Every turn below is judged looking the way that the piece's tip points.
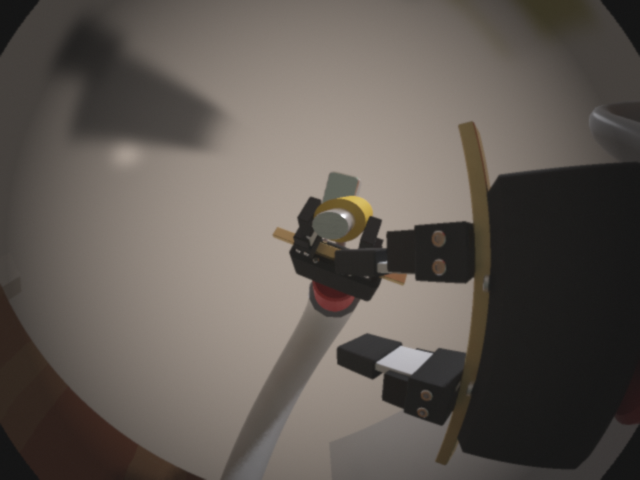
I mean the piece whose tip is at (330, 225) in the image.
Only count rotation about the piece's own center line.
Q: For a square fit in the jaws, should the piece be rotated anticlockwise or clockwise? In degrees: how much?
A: anticlockwise, 15°
